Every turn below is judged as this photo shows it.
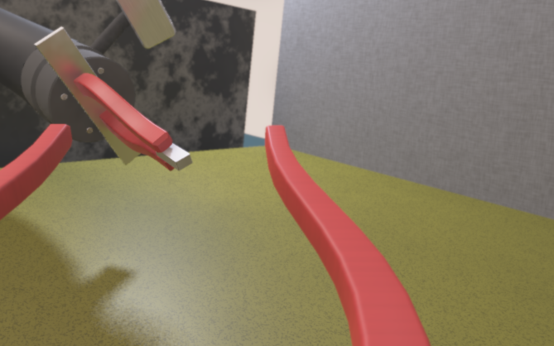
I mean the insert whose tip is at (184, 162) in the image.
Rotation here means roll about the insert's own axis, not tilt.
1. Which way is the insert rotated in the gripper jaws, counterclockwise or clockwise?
clockwise
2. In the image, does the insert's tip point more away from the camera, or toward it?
toward
